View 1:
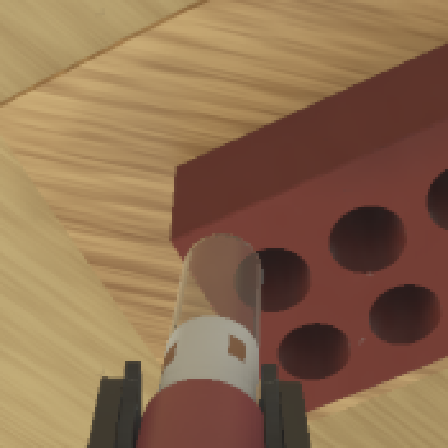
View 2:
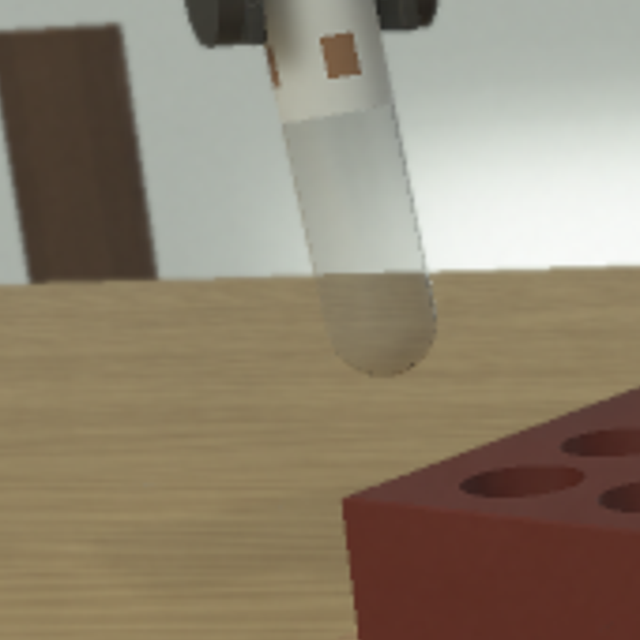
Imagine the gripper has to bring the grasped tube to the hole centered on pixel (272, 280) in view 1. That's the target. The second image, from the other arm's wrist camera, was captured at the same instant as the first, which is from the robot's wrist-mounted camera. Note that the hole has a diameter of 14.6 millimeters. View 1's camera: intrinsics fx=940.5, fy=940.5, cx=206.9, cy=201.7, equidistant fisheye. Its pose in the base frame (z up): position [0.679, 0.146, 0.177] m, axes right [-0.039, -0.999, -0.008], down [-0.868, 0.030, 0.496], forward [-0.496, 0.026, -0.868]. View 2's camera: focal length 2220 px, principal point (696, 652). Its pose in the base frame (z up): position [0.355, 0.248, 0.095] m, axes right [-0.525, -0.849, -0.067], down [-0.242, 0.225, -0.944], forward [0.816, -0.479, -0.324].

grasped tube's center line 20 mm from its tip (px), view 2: (356, 203)
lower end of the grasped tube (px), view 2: (392, 374)
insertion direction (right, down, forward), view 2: [0.07, 0.94, 0.32]
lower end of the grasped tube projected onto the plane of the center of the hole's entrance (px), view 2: (403, 473)

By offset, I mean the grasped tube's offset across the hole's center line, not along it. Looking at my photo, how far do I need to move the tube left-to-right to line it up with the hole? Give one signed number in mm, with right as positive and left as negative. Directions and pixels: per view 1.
+8 mm
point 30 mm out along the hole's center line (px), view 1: (281, 386)
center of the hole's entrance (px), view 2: (522, 481)
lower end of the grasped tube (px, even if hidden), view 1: (224, 255)
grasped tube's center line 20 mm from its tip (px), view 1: (216, 317)

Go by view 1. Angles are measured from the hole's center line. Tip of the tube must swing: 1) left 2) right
1

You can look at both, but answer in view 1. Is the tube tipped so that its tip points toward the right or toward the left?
Its tip points toward the right.
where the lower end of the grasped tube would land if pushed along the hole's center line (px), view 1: (223, 218)

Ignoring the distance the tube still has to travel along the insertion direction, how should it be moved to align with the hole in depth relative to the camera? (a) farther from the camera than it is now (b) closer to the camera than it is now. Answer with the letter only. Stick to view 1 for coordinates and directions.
a

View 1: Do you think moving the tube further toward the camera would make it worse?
Yes

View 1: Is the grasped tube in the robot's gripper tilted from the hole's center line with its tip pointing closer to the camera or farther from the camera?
farther

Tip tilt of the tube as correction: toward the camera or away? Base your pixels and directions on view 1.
As correction, the tip should be tilted 5.4° toward the camera.

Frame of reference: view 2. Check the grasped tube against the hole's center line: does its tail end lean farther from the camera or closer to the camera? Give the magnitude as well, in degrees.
3.4° farther
